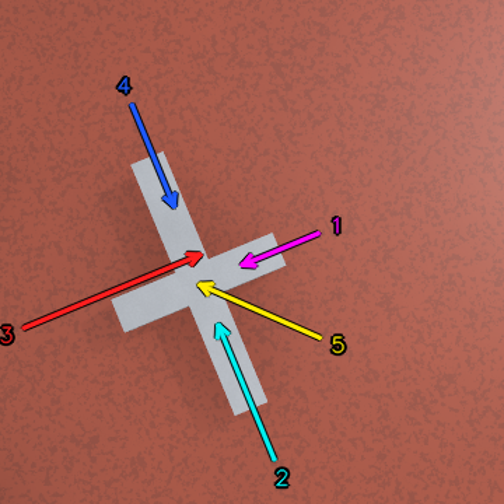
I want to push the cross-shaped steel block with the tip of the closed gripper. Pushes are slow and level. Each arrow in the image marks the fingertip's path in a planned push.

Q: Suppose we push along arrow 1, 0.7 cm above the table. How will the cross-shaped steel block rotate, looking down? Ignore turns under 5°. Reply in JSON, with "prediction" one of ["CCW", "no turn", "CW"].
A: {"prediction": "no turn"}
